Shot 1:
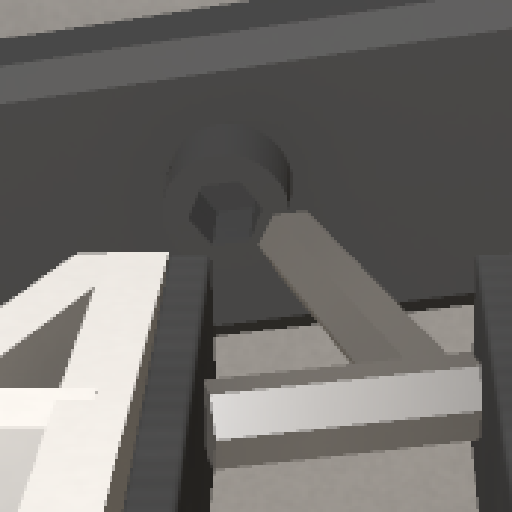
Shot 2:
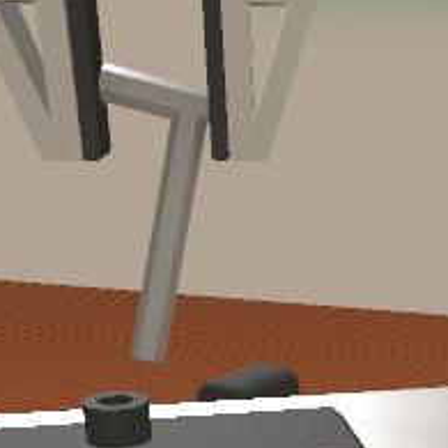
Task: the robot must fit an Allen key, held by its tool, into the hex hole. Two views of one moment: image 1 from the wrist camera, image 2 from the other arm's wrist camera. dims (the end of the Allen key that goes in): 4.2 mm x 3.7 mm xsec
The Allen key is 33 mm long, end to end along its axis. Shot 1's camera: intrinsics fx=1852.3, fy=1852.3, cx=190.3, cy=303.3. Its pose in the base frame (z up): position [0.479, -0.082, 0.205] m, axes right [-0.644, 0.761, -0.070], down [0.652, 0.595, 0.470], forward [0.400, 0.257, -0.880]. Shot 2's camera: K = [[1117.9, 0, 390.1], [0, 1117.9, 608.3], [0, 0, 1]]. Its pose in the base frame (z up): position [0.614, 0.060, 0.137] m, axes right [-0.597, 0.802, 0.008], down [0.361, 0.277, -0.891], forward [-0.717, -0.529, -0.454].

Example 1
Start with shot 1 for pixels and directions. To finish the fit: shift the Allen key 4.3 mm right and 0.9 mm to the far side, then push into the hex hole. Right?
Not yet. That move goes the wrong way. Swing the Allen key's rear end 13° left and 13° to the far side, pivoting on its tip. Twist it 8° counterclockwise, as seen from its rear end. Shift the Allen key 4.3 mm left and 0.9 mm to the far side. Then guide it straight in.
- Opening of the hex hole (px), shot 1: (225, 213)
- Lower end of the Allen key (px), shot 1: (290, 240)
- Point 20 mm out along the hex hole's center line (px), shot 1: (206, 365)
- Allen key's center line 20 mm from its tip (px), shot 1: (373, 332)
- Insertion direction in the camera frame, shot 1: [0.07, -0.47, 0.88]
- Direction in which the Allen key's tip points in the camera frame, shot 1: [-0.17, -0.28, 0.95]
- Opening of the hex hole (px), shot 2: (115, 400)
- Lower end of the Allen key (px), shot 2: (146, 360)
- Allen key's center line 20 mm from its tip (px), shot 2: (175, 198)
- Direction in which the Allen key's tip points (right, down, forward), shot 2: [-0.23, 0.94, 0.24]
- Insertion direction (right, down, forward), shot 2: [-0.01, 0.89, 0.45]
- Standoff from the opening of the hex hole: 4.9 mm
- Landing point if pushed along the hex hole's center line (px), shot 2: (150, 398)
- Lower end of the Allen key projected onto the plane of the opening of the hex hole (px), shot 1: (292, 207)
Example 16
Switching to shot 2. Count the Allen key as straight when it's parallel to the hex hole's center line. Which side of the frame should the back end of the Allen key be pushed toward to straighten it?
Left
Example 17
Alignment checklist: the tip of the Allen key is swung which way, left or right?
left
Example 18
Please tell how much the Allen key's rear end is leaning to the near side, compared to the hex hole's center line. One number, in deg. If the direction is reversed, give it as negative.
-10
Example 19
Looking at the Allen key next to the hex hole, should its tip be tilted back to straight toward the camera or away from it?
Its tip should be tilted back away from the camera.
